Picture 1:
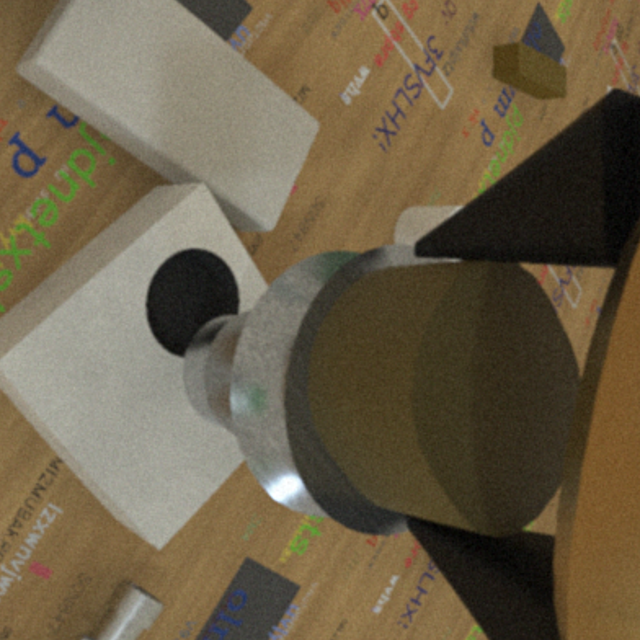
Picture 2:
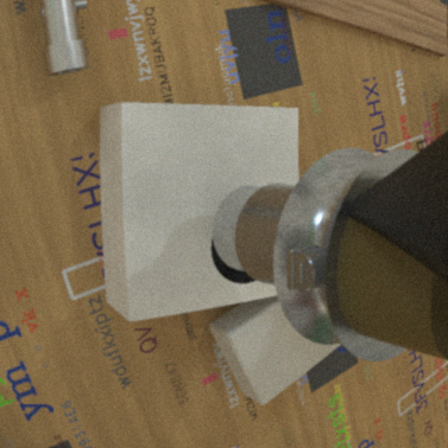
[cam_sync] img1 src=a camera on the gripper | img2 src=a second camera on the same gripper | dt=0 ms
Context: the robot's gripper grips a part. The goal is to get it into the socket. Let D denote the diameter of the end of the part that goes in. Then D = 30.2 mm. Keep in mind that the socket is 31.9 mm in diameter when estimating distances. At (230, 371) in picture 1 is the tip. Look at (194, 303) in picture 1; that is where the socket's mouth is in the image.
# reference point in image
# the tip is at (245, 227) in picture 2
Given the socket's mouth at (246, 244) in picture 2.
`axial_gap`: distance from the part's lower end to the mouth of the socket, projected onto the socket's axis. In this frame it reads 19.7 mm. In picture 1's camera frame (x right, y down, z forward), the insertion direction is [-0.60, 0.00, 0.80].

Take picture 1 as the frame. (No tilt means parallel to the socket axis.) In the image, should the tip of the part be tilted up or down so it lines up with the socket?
up

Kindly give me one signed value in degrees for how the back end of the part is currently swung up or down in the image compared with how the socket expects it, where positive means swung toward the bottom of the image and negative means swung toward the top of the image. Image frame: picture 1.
-4°

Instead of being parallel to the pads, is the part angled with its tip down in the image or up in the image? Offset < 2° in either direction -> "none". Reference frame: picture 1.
down

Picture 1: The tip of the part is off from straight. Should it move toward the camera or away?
toward

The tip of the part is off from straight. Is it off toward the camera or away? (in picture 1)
away
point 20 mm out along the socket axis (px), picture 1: (234, 310)
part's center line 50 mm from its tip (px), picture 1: (353, 385)
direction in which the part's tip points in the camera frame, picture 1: [-0.55, 0.10, 0.83]
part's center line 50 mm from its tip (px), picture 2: (355, 249)
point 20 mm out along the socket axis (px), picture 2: (275, 253)
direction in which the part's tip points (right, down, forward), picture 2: [-0.69, -0.01, 0.72]
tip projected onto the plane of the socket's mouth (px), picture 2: (218, 220)
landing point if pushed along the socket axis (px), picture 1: (191, 360)
